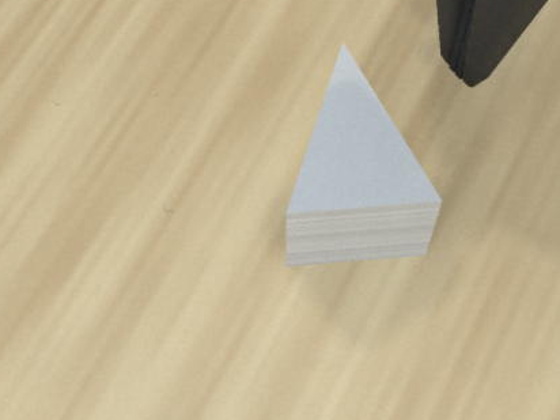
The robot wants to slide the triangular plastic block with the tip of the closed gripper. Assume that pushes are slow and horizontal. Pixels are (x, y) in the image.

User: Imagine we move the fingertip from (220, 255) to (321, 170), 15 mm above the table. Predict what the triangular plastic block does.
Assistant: It slides along with almost no turn.
